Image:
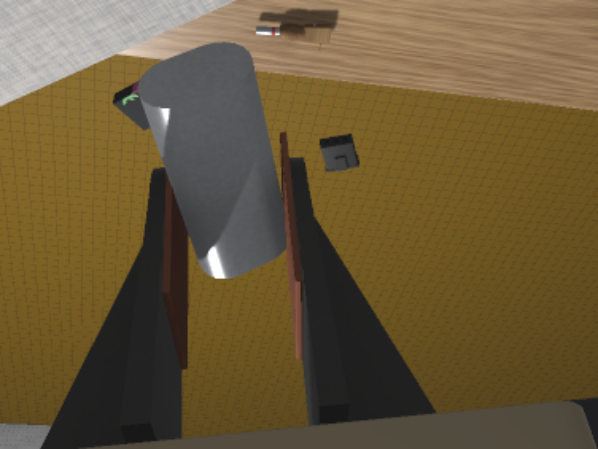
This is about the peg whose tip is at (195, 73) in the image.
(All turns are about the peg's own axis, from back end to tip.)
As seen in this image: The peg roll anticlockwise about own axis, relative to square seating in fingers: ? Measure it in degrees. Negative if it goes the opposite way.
19.9
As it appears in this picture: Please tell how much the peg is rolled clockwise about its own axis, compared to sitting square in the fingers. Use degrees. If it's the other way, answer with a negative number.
-19.9
